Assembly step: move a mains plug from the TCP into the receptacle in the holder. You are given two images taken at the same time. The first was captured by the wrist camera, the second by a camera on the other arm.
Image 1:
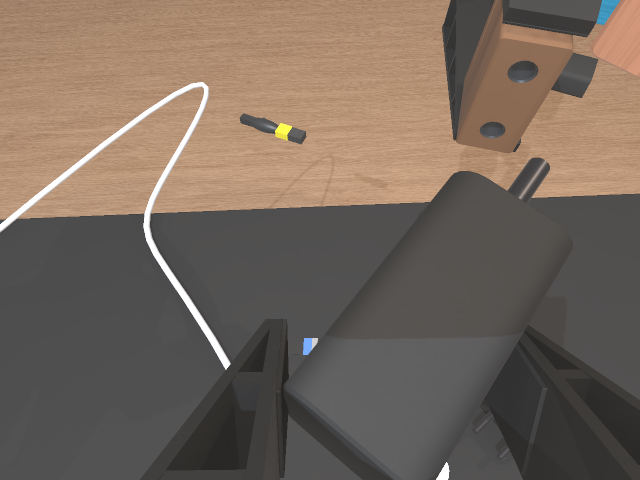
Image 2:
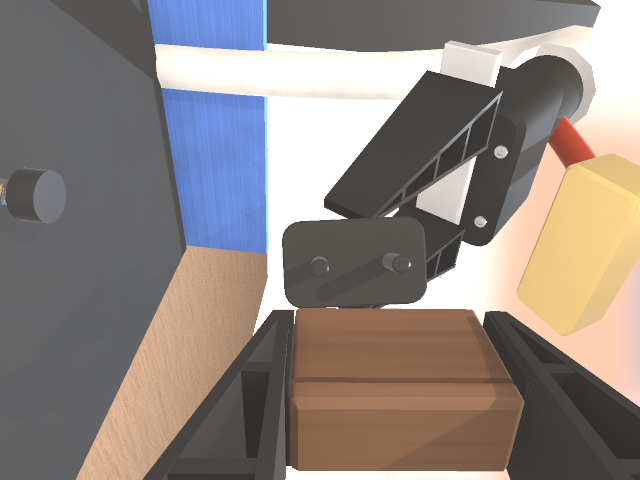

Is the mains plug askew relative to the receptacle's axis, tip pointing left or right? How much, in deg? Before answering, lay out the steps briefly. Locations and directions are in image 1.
Tip at (518, 189)
50 mm back along its center line: (389, 373)
If it were straight, that would be at (505, 430)
The difference has a component of 118.0 px left
At about 6.02 px/mm, that's 118.0 / 6.02 = 19.6 mm
Its back end leans asin(19.6 / 50) = 23° that way, so its tip points right
So: right, 23 degrees

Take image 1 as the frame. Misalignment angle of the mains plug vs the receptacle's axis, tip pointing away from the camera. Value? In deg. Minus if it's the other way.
9

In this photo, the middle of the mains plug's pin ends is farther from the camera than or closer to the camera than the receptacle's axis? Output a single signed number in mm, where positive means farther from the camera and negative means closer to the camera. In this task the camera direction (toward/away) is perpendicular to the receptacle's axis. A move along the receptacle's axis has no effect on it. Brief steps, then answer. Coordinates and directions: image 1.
Image 1: tip at (518, 189), receptacle at (506, 103)
Image 2: tip at (360, 266), receptacle at (382, 340)
Let g be the gap along the axis, d the offset away from image 1's camera, and s the offset to the right in image 1
s ≈ 3.7 mm
In image 1 it looks 18.1 mm out along the axis: 0.71 g + 0.71 d - 0.02 s = 18.1
In image 2 it looks -1.3 mm across the axis (right is positive): -0.84 d + 0.54 s = -1.3
Solving: g = 21.7 mm, d = 3.9 mm
So: 3.9

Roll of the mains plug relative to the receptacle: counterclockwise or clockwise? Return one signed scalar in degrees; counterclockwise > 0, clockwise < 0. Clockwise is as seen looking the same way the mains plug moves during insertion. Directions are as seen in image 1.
-4

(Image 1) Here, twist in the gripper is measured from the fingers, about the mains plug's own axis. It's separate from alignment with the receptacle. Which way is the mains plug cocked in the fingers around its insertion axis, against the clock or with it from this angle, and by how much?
With the clock, 4°

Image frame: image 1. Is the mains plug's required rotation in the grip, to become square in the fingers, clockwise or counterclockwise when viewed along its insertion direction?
Counterclockwise
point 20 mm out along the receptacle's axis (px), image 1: (501, 172)
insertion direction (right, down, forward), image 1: [0.23, -0.87, 0.44]
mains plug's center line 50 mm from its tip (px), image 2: (347, 257)
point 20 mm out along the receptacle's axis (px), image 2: (371, 287)
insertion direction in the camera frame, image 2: [0.01, 0.42, -0.91]
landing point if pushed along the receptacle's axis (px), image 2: (371, 320)
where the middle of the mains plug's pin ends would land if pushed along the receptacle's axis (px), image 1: (522, 114)

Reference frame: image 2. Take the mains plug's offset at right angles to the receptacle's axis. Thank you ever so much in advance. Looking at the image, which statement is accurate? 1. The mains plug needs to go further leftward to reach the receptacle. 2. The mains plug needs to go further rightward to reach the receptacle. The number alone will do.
2

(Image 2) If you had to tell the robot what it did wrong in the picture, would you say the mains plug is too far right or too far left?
I'd say it's too far left.

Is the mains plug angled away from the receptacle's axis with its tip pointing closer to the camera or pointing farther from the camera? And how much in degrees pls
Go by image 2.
closer, 24 degrees
